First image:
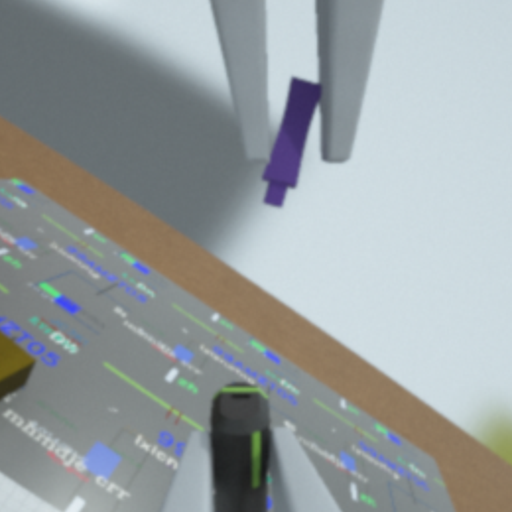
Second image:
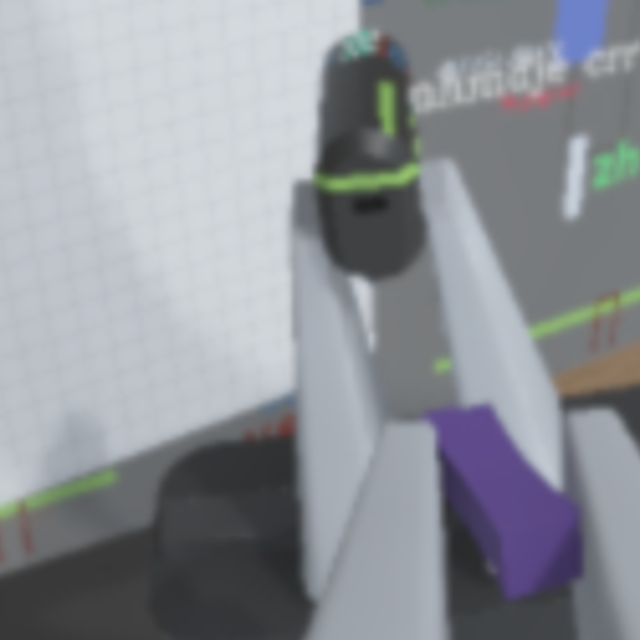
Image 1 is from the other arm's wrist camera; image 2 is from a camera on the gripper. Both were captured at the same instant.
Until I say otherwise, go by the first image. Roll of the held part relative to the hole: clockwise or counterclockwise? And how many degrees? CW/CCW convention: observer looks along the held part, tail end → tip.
Unclear from this view: somewhere between 9.0° clockwise and 33.0° counterclockwise. A closer look or another angle would help.

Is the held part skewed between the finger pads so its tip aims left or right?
left

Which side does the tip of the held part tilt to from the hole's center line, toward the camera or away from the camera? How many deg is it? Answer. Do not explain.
toward, 12.8°

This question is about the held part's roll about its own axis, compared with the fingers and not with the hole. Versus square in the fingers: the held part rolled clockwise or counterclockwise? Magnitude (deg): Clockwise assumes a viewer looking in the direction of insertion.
Unclear from this view: probably between 21.0° clockwise and 21.0° counterclockwise. I'd look again from closer, or from another side.
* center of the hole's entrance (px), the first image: (240, 396)
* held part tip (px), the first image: (272, 205)
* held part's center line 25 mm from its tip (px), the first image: (303, 97)
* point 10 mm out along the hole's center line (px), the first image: (240, 357)
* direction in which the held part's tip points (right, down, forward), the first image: [-0.27, 0.95, 0.14]
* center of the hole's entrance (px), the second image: (369, 205)
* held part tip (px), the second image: (440, 416)
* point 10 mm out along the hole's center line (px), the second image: (370, 245)
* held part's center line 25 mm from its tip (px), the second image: (533, 538)
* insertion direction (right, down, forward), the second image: [-0.12, -0.44, 0.89]
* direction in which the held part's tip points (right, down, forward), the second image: [-0.37, -0.20, 0.91]
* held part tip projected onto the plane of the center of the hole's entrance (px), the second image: (420, 198)
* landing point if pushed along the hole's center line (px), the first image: (268, 395)

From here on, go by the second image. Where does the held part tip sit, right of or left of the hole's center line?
right

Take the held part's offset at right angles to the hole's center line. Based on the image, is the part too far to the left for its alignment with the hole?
No
